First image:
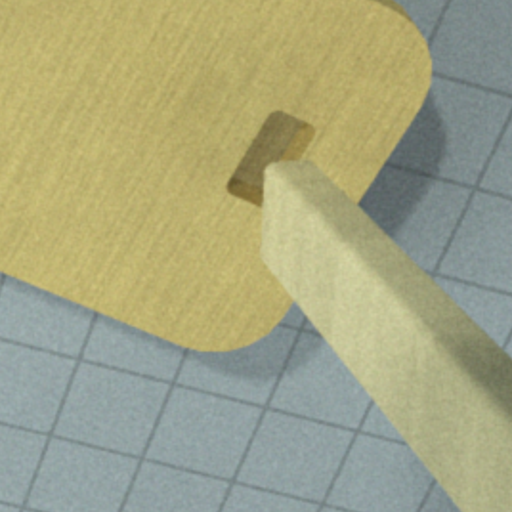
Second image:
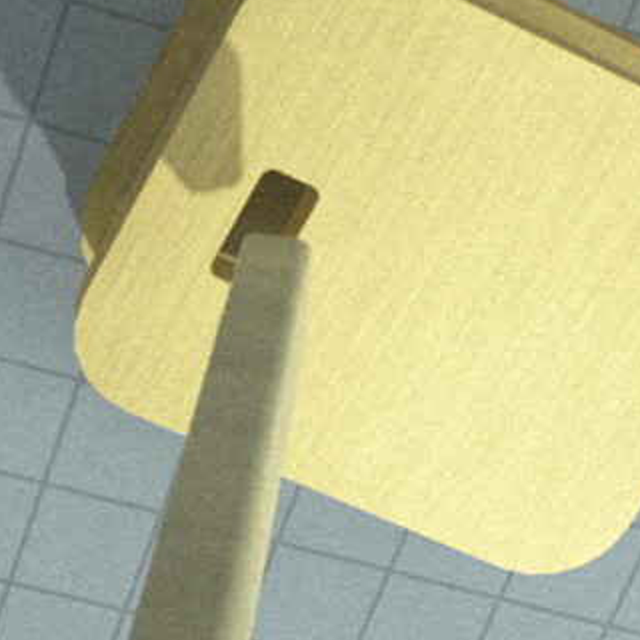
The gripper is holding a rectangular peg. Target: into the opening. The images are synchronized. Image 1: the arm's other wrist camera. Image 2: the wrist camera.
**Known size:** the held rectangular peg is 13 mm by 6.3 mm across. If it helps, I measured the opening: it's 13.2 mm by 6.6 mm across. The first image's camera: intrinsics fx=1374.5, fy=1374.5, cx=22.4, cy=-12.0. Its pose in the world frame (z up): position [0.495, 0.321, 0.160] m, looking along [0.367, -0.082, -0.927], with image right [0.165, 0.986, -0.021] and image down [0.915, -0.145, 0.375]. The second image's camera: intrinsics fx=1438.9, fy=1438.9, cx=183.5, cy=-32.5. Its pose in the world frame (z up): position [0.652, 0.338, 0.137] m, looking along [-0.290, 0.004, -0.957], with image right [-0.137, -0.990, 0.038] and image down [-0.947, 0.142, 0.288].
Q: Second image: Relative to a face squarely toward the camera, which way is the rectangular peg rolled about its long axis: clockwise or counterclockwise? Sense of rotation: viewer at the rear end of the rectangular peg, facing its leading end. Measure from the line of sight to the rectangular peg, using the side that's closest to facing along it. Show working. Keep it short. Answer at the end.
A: Across its leading end, its midline runs from (250, 288) to (300, 295)
Square to the camera, that would run from (250, 285) to (300, 298)
So it's rolled about 9° counterclockwise
So: Counterclockwise
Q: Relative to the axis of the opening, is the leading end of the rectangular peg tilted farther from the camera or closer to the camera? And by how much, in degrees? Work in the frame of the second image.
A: Closer, 2 deg
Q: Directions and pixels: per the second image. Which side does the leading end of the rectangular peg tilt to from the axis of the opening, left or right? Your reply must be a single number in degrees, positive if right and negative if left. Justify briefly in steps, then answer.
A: Leading end at (275, 291)
30 mm back along its center line: (220, 524)
If it were straight, that would be at (316, 500)
The difference has a component of 99.5 px left
At about 13.76 px/mm, that's 99.5 / 13.76 = 7.2 mm
Its rear end leans asin(7.2 / 30) = 14° that way, so its leading end points right
So: 14
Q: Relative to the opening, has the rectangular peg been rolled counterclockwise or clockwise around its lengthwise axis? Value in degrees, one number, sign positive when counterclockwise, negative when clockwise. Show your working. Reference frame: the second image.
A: Across its leading end, its midline runs from (250, 288) to (300, 295)
Matched to the opening, that would run from (252, 279) to (297, 304)
So it's rolled about 25° counterclockwise
So: 25
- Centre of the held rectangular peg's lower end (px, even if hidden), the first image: (285, 208)
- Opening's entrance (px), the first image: (270, 159)
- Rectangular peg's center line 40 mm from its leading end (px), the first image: (455, 398)
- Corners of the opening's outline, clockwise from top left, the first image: (273, 107), (319, 127), (267, 210), (222, 190)
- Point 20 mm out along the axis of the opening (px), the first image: (296, 247)
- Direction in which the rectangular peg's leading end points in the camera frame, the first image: [-0.21, -0.28, 0.94]
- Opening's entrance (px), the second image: (264, 232)
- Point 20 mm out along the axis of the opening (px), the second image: (285, 339)
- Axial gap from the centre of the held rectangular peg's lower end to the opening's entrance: 11.8 mm
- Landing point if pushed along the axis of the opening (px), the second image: (263, 232)
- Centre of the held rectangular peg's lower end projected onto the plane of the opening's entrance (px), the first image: (270, 159)
